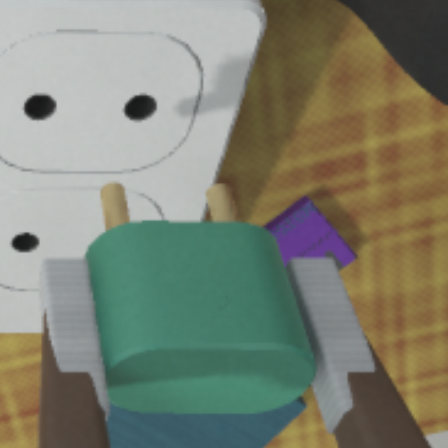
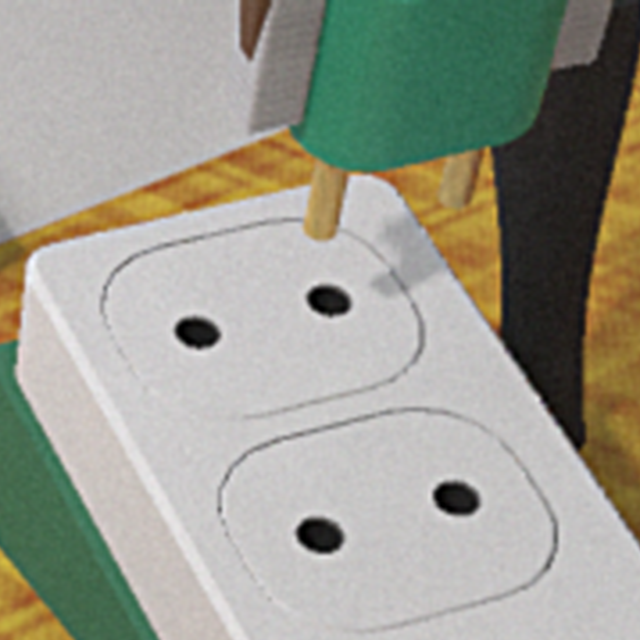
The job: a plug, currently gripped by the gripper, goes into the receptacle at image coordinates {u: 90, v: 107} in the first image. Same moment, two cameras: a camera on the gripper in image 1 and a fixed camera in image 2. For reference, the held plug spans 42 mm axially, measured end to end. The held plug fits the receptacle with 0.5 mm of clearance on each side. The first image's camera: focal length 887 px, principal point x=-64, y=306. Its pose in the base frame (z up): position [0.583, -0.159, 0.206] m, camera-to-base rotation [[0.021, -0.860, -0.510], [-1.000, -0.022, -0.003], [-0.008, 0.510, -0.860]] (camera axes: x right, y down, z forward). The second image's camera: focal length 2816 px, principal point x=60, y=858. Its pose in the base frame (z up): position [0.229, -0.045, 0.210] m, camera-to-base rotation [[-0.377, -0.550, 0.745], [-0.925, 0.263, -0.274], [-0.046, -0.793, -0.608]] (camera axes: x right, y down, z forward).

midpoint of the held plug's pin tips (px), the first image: x=164, y=190
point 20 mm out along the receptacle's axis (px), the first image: x=102, y=178
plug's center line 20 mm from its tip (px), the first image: x=182, y=272
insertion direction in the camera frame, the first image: [0.01, -0.76, 0.65]
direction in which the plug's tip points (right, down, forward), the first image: [0.02, -0.76, 0.64]
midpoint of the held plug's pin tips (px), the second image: x=387, y=215
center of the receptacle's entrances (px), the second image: x=263, y=316
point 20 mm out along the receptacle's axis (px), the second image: x=286, y=198
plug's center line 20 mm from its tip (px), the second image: x=416, y=89
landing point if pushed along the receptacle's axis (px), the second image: x=362, y=319
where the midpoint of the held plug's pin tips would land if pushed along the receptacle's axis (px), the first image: x=150, y=127
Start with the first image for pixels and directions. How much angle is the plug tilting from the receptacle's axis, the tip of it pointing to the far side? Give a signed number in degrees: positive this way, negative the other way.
-0.1
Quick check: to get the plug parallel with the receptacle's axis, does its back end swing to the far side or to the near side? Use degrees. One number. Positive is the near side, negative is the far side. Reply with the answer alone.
0.1
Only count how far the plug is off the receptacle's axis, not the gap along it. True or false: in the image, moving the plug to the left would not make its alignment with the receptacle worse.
True
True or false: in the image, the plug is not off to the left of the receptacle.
True
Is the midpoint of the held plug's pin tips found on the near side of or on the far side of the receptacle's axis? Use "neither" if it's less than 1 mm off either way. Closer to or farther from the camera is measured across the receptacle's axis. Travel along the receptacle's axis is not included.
far side
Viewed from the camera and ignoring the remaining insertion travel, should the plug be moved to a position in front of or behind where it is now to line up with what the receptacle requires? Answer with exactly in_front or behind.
in_front
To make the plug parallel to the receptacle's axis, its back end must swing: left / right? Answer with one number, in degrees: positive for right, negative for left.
0.6
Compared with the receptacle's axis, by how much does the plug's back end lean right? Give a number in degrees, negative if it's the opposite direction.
-0.6
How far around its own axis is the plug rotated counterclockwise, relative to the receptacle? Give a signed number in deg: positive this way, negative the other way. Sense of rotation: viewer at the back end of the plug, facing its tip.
0.0
